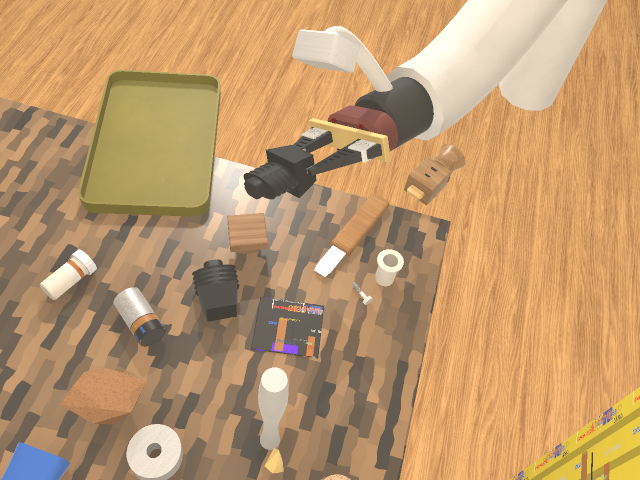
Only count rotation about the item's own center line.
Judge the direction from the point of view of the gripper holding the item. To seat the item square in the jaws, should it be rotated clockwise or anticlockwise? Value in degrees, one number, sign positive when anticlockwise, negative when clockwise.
-6
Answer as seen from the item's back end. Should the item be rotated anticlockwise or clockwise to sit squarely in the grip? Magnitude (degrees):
6 degrees clockwise
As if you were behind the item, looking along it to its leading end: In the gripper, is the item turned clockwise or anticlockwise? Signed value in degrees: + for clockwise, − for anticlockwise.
-6
